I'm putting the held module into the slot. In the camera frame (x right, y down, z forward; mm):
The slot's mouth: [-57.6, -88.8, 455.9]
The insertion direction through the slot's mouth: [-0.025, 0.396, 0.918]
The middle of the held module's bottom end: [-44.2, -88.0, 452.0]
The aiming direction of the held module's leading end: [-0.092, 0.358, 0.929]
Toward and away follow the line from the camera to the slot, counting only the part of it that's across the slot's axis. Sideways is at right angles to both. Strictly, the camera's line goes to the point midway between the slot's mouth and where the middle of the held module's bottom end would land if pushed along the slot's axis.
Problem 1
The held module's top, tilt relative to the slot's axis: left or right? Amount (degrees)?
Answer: right, 3 deg

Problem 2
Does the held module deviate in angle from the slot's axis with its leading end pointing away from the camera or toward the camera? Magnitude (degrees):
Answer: away, 3 deg

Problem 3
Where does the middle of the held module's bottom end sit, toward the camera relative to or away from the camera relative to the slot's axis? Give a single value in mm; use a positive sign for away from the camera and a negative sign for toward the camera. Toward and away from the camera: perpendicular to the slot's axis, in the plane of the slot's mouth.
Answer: -4.3

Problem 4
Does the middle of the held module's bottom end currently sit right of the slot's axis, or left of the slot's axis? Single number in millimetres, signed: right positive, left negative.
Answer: 12.8
